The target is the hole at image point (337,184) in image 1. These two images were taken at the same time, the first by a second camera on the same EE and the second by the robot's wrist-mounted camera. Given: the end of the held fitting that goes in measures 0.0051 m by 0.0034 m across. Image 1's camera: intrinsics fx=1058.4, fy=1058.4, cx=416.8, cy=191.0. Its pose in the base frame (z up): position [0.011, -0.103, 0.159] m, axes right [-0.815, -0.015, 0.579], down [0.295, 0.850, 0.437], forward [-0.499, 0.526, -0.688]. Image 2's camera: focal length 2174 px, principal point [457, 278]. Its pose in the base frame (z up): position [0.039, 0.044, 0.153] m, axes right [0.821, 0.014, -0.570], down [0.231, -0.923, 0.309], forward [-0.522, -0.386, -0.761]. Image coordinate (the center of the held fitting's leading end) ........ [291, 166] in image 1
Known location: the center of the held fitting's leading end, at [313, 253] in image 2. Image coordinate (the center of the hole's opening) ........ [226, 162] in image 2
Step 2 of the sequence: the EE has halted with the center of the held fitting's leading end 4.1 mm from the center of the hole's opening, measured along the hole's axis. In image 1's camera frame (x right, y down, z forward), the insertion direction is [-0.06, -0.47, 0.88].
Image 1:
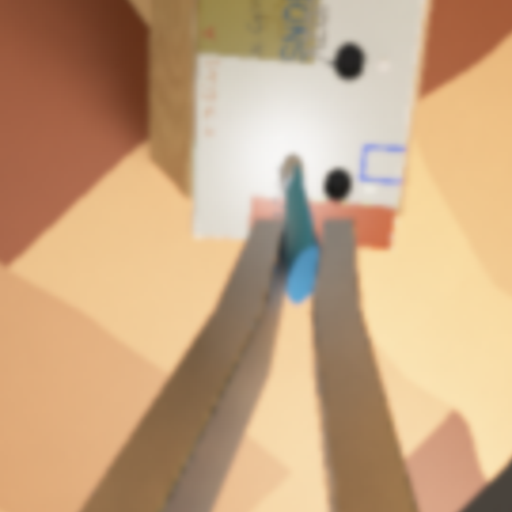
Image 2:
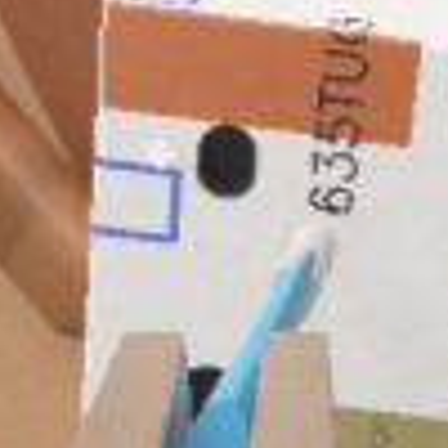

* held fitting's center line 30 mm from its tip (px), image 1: [303, 270]
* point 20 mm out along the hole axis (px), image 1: [336, 248]
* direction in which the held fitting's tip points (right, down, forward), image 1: [-0.16, -0.48, 0.86]
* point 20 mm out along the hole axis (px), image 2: [185, 278]
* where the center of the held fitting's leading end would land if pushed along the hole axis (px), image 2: [318, 230]
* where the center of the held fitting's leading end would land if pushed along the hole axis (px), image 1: [292, 154]
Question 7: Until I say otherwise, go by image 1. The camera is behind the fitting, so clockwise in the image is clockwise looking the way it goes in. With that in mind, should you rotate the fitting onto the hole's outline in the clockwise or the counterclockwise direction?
Rotate it in the counterclockwise direction.
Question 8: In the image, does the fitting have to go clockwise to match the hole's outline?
No.
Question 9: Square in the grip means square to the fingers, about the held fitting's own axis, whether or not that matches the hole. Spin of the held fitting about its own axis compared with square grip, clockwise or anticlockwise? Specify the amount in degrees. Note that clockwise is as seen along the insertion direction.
clockwise, 20°
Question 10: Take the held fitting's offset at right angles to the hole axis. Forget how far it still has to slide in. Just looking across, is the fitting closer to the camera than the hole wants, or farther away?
closer
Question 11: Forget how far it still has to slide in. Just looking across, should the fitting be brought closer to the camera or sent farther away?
farther away
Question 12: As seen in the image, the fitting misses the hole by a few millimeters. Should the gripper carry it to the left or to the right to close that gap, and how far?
To the right, 7.5 mm
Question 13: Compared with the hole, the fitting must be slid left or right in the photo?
Right
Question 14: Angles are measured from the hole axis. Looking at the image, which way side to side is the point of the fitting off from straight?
Left
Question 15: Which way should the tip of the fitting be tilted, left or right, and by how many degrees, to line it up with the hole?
Right, 6 degrees
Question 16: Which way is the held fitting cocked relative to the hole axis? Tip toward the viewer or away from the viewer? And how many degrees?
toward, 1°
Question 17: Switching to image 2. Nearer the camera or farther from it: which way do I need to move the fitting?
Nearer the camera.
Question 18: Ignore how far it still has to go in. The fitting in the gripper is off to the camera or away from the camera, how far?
Away from the camera, 3.4 mm.
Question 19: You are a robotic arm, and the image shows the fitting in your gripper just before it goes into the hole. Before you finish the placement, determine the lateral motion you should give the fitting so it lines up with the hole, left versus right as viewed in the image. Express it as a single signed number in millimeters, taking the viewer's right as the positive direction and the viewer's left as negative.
-8.3 mm
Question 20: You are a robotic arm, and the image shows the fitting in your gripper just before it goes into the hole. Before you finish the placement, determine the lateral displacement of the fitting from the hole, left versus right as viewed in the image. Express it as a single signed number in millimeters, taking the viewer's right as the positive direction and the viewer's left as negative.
+8.3 mm
